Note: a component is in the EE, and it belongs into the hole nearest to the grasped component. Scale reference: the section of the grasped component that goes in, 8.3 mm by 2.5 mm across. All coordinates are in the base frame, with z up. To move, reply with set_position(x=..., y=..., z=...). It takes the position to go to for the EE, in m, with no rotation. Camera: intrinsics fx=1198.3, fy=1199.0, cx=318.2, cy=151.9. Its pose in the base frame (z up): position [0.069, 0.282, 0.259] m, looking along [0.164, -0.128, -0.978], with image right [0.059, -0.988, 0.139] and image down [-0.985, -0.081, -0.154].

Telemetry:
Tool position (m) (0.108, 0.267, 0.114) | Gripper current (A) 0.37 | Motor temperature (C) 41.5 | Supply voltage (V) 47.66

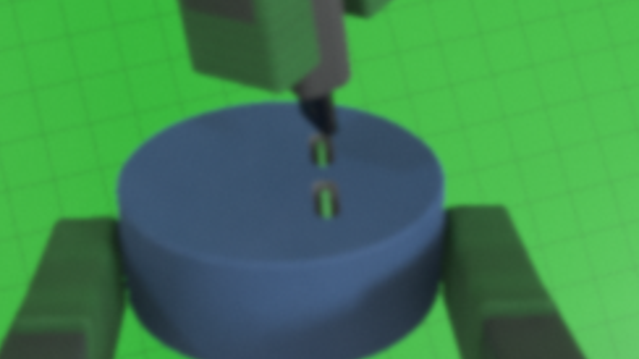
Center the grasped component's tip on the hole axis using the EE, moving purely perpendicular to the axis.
set_position(x=0.109, y=0.267, z=0.113)
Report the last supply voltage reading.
47.66 V
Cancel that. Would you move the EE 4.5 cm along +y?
set_position(x=0.108, y=0.312, z=0.114)
